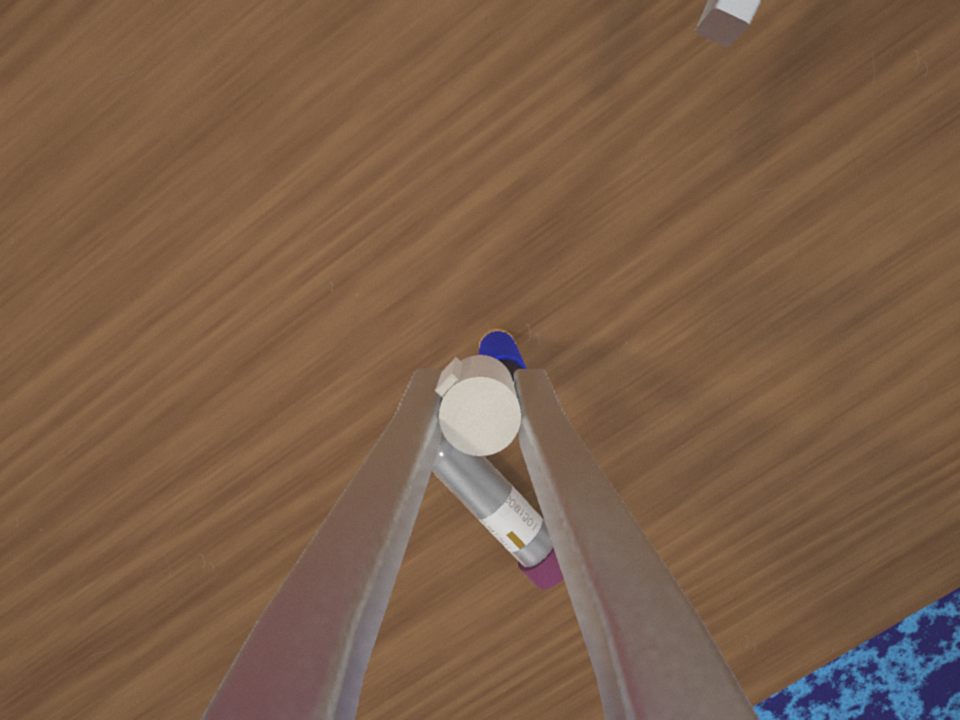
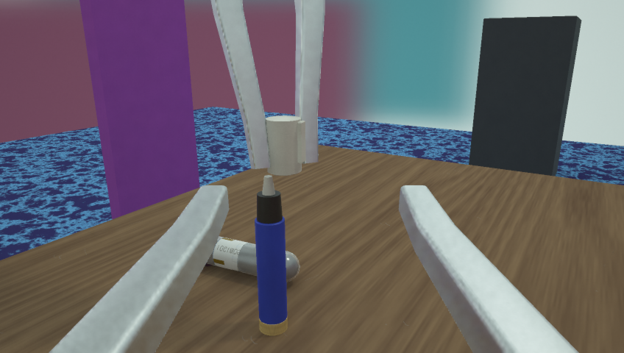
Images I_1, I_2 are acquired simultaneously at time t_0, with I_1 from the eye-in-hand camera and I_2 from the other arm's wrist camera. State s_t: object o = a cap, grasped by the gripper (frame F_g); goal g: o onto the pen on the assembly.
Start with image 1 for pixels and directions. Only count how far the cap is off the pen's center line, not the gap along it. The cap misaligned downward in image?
No

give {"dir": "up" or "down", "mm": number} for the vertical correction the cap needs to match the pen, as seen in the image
{"dir": "down", "mm": 4.6}

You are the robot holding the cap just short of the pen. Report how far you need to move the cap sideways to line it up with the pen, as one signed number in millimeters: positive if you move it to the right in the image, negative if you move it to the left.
+8.8 mm

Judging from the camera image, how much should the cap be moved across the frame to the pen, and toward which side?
8.8 mm toward the right
